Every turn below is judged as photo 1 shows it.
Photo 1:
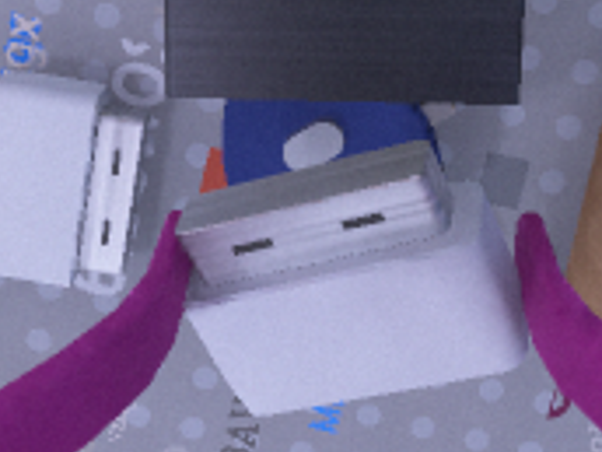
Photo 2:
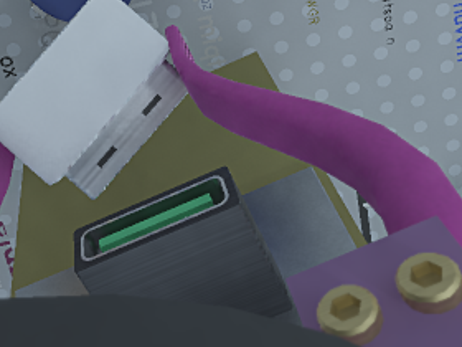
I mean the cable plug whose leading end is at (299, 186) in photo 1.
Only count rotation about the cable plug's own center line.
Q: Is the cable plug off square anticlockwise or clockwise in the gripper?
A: clockwise

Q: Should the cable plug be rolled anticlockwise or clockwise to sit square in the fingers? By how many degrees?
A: anticlockwise, 9 degrees

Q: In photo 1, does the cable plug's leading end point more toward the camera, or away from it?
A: toward
